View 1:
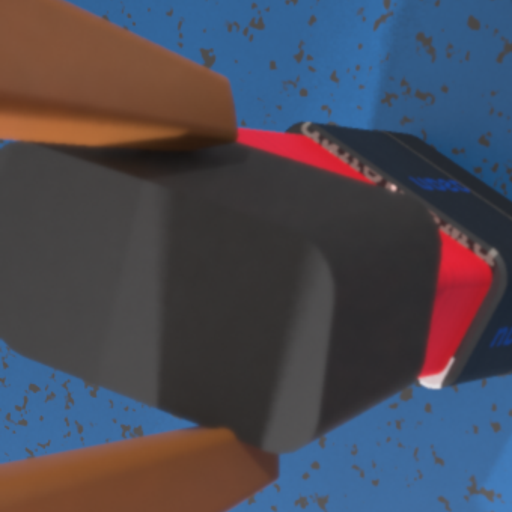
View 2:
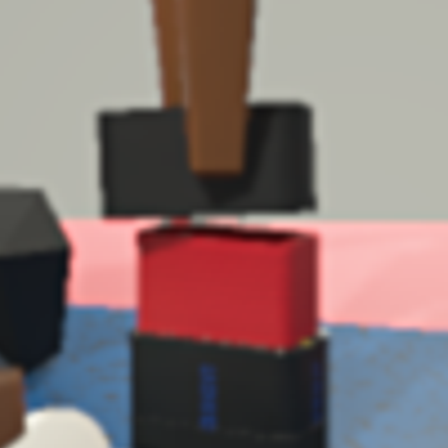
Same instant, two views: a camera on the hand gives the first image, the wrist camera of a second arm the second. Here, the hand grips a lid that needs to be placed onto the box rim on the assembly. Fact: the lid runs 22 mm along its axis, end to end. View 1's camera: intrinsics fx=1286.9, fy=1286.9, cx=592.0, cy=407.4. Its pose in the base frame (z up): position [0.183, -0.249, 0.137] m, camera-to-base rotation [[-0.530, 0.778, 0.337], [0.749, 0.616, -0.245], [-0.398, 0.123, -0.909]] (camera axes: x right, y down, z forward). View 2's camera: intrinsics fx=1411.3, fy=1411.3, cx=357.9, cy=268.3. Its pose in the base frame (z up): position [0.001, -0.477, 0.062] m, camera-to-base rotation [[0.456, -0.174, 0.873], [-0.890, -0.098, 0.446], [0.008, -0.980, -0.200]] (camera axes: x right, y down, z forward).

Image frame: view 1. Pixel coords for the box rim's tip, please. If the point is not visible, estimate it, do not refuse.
(269, 256)

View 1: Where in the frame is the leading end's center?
(276, 255)

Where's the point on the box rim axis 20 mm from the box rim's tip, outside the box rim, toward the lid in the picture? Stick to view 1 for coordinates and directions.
(148, 259)

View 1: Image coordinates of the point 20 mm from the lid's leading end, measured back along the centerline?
(159, 293)

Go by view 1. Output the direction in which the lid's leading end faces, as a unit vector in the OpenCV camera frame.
[0.37, -0.30, 0.88]

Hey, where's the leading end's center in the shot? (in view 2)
(211, 216)

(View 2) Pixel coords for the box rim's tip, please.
(228, 231)

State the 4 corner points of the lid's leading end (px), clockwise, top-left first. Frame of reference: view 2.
(93, 221), (301, 212), (322, 212), (129, 221)

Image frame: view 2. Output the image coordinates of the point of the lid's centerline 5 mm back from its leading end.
(210, 192)

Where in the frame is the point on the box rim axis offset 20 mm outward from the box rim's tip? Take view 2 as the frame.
(226, 133)

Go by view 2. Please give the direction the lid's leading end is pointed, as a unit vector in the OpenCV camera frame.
[0.04, 1.00, 0.03]

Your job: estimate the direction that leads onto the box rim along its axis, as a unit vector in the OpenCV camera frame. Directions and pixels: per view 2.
[-0.01, 0.98, 0.20]

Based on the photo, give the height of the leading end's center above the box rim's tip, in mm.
3 mm

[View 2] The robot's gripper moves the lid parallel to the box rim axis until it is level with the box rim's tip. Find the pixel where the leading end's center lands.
(211, 232)

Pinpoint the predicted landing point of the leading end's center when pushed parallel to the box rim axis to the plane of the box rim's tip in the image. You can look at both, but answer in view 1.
(292, 255)

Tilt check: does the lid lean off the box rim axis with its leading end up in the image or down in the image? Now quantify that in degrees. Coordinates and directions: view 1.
up, 10°

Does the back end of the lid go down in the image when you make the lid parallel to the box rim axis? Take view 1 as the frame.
no

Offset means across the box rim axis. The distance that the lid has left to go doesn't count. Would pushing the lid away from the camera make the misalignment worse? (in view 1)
No

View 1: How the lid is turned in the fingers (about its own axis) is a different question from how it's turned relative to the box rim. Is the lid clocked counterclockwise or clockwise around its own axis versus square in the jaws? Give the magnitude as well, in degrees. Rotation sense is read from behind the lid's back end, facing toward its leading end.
clockwise, 23°

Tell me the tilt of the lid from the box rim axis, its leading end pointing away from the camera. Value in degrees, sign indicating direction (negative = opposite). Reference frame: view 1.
1

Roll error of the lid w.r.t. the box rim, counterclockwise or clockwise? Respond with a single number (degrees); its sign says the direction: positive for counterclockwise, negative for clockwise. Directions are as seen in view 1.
15

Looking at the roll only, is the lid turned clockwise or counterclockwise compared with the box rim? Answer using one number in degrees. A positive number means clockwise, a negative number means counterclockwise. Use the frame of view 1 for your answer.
-15

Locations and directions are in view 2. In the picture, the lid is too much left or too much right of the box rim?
Too much left

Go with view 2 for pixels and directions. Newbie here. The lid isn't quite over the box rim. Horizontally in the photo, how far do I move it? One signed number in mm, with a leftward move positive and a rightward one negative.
-3 mm

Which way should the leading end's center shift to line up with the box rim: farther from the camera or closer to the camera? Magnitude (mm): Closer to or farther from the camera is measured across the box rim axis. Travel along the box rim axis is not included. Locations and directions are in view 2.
0 mm
